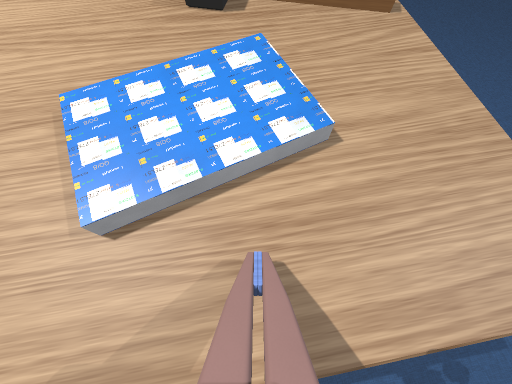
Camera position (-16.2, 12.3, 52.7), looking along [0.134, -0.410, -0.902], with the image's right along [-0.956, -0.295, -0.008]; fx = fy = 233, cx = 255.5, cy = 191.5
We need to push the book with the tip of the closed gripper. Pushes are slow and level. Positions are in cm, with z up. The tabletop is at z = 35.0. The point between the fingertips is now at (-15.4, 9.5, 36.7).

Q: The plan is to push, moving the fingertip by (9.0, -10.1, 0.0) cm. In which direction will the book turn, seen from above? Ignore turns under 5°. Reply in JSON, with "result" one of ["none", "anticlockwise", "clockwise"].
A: {"result": "none"}
